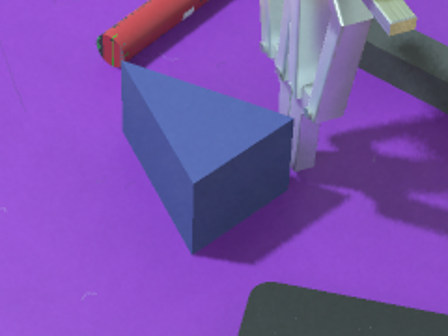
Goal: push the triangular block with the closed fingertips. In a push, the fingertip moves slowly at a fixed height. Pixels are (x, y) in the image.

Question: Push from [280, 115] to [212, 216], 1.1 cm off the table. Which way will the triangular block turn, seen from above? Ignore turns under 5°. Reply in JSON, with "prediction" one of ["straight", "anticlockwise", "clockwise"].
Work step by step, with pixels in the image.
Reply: In the image, it goes mostly down.
The center of mass is at [201, 155]. Projected to the push's height, it's at [200, 171].
The push's line passes right of the center of mass.
Pushing down, right of the center of mass, turns it clockwise.
Answer: {"prediction": "clockwise"}
